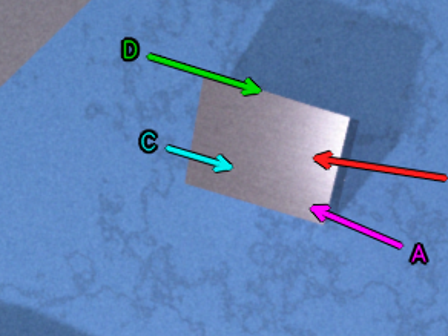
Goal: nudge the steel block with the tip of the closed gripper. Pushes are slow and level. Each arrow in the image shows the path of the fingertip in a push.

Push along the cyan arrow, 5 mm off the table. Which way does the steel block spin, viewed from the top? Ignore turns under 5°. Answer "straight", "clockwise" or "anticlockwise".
anticlockwise
